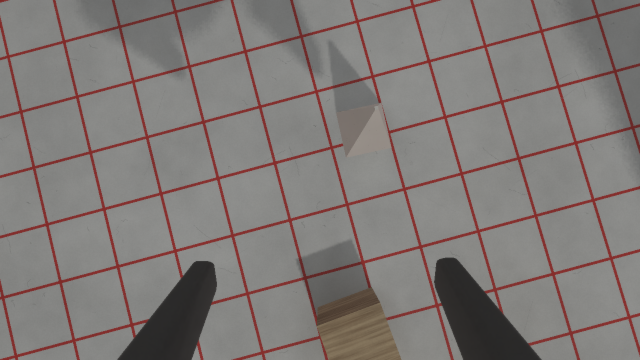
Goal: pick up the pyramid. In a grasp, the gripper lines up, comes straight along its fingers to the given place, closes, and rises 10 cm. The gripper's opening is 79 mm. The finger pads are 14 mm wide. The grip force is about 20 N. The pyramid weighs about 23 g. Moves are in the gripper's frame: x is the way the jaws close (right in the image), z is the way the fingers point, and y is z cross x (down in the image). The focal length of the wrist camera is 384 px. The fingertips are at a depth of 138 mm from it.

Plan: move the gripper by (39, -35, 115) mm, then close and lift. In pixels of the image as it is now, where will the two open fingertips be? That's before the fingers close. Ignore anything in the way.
(321, 109) and (453, 107)

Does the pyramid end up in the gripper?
Yes.
